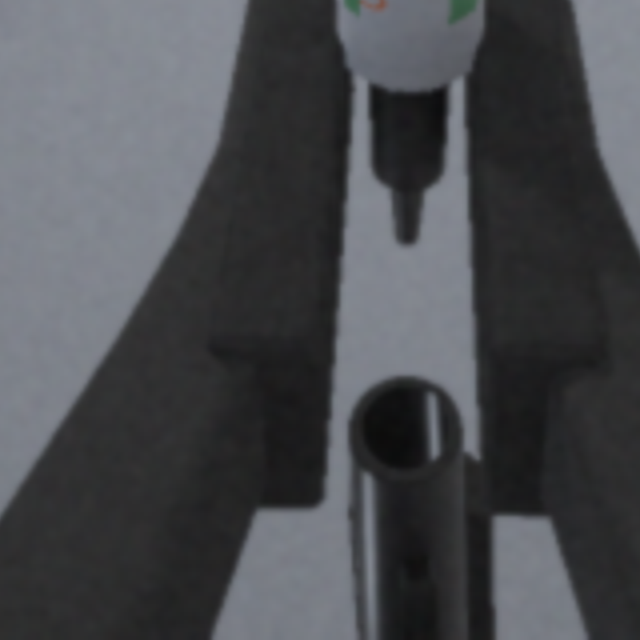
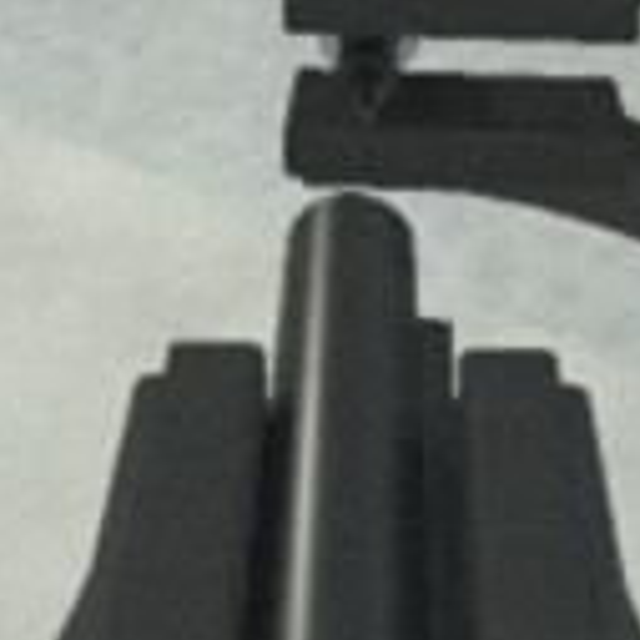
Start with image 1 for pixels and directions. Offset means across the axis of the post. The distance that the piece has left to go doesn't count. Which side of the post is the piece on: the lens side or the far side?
the far side
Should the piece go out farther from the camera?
No
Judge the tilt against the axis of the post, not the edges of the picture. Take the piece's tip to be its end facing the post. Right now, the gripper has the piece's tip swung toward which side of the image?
Left
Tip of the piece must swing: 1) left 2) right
2
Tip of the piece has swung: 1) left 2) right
1
